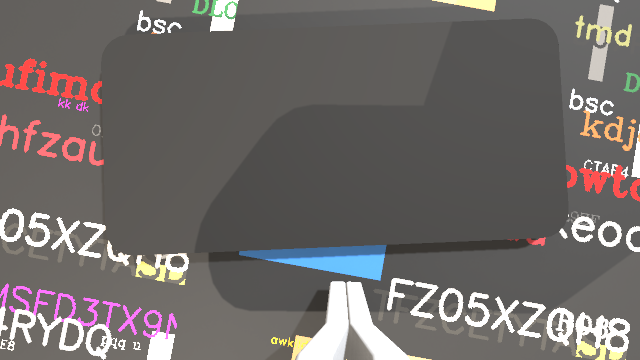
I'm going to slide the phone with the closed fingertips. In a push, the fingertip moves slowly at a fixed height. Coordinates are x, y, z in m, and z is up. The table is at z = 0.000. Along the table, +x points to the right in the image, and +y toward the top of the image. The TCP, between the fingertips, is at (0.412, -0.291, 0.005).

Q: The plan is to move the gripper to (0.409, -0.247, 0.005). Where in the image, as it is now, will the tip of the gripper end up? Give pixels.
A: (334, 180)

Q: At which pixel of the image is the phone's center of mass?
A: (333, 137)

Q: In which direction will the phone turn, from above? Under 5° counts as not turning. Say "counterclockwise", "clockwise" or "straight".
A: straight

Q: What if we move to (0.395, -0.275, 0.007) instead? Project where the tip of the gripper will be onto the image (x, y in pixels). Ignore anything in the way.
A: (297, 259)

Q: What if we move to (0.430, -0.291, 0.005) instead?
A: (393, 302)

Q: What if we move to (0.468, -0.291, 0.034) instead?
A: (540, 329)

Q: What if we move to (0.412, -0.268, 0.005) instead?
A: (344, 238)
